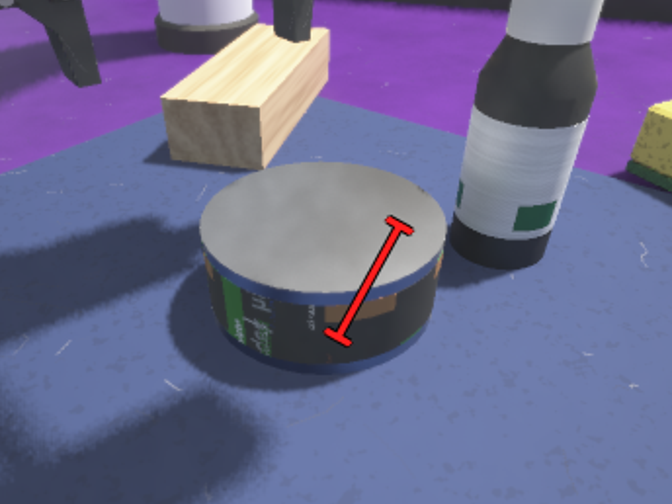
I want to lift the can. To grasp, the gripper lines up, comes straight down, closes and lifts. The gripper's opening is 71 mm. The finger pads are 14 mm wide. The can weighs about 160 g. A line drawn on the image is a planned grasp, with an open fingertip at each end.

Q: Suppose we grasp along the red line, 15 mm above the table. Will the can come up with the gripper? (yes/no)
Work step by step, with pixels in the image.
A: Open fingertips: (337, 337) and (399, 225)
Way in: a finger hits the can at (387, 178).
Answer: no
